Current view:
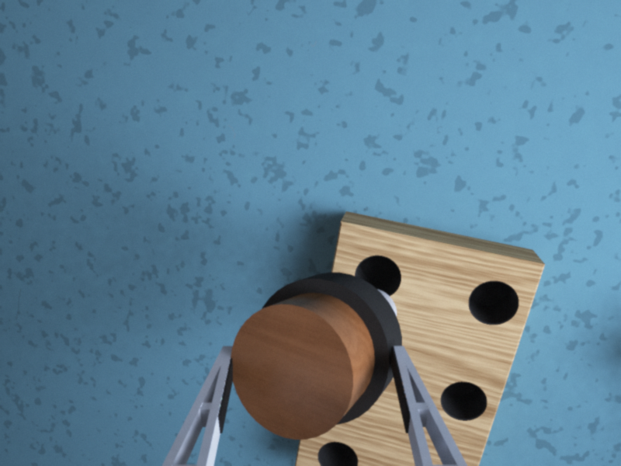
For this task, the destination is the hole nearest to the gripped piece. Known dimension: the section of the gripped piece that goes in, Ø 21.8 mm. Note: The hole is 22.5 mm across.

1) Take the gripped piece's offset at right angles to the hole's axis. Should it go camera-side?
Yes.

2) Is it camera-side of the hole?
No.

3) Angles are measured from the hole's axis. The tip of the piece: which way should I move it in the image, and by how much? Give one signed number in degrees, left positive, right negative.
13.6°

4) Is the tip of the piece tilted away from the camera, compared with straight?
Yes

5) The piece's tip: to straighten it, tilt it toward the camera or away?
Toward, by 11.0°.

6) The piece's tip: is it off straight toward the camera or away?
Away, by 11.0°.
